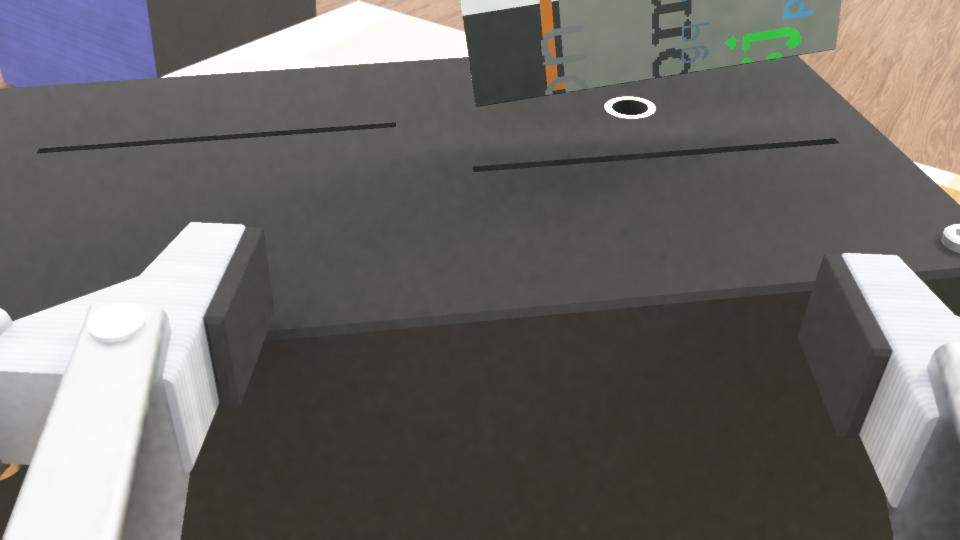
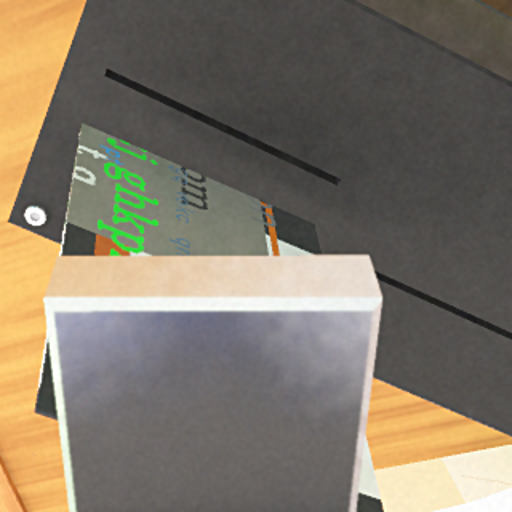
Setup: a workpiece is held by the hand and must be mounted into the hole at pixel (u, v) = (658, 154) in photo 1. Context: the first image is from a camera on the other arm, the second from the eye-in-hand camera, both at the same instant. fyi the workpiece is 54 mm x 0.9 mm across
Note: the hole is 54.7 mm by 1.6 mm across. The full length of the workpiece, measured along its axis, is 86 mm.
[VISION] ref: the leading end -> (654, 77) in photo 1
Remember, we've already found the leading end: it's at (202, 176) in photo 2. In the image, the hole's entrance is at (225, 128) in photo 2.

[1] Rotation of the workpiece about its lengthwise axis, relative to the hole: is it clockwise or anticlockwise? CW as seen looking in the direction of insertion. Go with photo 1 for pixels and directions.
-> Clockwise

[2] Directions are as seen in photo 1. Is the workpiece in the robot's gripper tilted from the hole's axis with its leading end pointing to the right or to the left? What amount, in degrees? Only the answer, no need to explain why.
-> 6 deg right

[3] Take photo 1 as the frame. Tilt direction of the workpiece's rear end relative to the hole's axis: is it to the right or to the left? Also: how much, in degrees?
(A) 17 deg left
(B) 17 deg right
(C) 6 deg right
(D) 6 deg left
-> D

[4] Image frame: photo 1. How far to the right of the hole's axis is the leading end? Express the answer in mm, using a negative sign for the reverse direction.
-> -2

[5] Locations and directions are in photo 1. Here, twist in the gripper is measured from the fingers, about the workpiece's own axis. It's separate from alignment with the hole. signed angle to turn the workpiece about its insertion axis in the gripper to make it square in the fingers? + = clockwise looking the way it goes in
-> -26°

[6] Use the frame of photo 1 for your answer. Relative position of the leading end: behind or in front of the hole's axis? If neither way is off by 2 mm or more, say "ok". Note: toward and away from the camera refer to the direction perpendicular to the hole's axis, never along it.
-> Behind

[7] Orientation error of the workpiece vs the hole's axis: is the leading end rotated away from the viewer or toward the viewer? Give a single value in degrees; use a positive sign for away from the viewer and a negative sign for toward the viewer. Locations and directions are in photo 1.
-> 2

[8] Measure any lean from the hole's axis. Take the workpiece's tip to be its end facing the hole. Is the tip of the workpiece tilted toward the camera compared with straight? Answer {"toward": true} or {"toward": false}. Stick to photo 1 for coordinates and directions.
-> {"toward": false}
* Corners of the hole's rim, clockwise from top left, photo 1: (477, 166), (830, 138), (835, 143), (478, 171)
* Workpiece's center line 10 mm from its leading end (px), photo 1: (654, 12)
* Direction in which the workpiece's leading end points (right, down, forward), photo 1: [0.13, 0.80, 0.59]
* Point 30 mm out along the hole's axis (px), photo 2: (218, 192)
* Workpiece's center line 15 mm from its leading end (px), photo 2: (204, 213)
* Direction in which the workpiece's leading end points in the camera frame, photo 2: [-0.02, -0.66, 0.75]
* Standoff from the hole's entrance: 8 mm
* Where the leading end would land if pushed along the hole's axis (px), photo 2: (205, 160)
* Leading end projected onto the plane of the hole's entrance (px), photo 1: (649, 129)

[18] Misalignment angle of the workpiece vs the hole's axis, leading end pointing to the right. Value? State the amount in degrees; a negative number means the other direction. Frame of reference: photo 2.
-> -6

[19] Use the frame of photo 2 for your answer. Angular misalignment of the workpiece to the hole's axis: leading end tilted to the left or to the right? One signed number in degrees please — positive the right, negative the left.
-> -6
